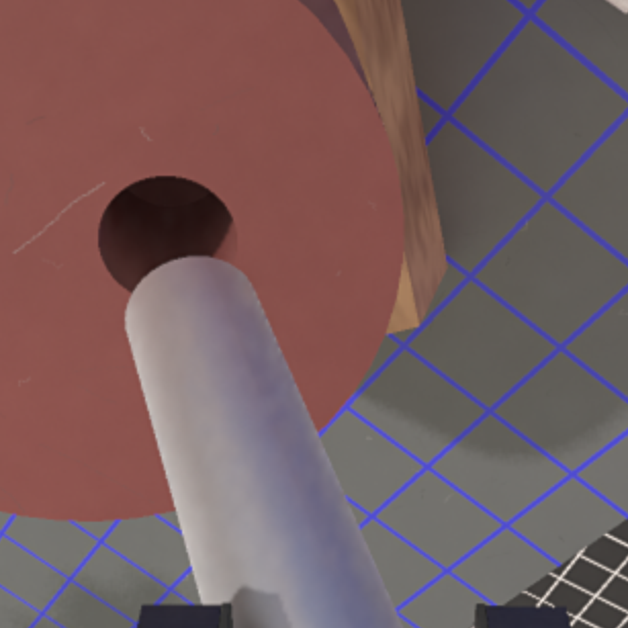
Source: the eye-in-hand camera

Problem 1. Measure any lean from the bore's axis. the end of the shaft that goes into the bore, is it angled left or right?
left
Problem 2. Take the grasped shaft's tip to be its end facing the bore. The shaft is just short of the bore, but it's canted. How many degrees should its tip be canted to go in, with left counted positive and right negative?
-10°
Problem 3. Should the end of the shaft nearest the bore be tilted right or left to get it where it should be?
right
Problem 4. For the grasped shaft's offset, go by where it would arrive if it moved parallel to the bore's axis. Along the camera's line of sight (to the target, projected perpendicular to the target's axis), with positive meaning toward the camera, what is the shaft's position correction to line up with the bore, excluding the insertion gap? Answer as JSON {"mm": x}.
{"mm": -3.4}
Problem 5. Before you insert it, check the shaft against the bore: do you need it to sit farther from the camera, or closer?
Farther
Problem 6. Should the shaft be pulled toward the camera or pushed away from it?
pushed
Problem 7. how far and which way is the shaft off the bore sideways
3.5 mm right
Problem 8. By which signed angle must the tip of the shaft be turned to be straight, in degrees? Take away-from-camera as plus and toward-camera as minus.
+3°
